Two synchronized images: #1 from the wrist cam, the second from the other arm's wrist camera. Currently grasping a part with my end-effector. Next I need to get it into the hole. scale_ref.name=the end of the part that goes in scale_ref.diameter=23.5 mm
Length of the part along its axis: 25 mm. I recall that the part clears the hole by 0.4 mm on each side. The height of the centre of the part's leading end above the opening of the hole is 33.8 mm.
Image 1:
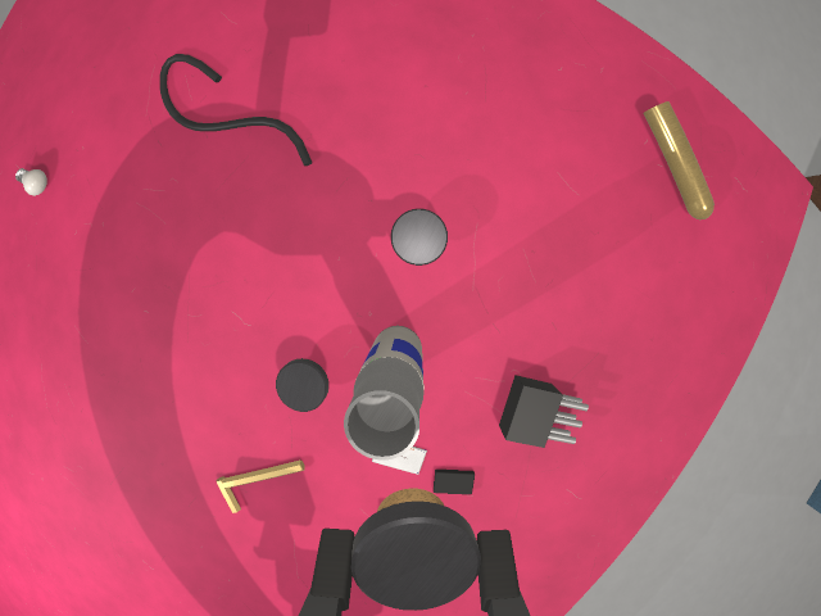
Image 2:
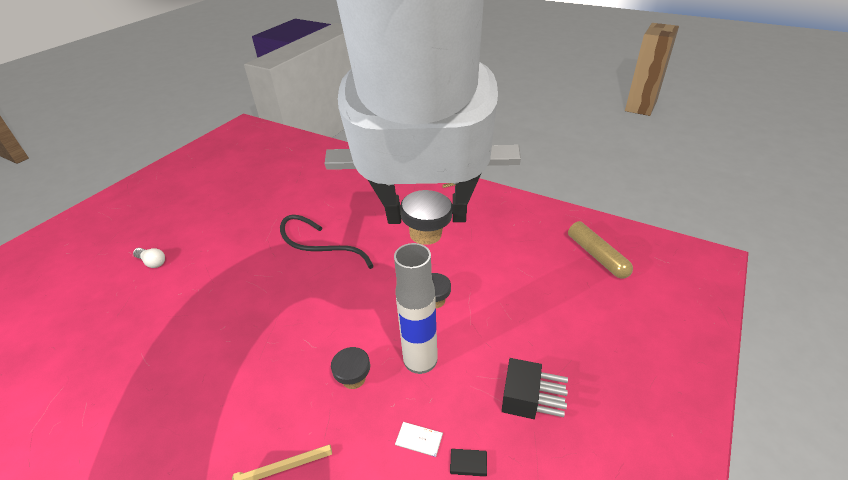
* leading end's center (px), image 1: (411, 517)
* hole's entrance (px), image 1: (381, 426)
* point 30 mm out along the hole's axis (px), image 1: (373, 464)
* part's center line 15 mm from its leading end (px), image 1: (414, 547)
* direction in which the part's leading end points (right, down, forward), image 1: [-0.05, -0.13, 0.99]
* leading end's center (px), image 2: (425, 234)
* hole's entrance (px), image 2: (412, 255)
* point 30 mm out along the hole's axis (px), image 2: (409, 223)
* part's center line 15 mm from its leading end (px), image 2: (426, 216)
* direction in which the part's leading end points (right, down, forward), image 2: [-0.03, 0.75, 0.65]
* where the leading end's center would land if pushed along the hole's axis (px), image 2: (427, 270)
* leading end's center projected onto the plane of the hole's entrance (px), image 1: (412, 466)

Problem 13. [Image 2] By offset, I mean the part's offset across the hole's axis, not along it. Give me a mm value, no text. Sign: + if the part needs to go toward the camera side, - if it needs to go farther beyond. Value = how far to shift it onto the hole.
-16.8

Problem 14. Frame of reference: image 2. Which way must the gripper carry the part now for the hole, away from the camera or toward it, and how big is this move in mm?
Away from the camera, 16.8 mm.

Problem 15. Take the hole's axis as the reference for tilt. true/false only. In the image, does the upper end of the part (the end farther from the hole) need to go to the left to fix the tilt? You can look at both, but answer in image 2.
true

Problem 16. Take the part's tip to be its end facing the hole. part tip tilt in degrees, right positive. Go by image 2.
-3.8

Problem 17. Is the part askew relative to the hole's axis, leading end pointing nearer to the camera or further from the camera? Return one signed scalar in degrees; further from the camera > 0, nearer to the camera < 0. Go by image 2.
+0.6

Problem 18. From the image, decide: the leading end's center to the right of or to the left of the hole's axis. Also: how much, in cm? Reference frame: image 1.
1.29 cm right

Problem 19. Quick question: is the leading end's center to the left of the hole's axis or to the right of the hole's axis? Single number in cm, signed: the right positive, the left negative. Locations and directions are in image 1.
+1.29
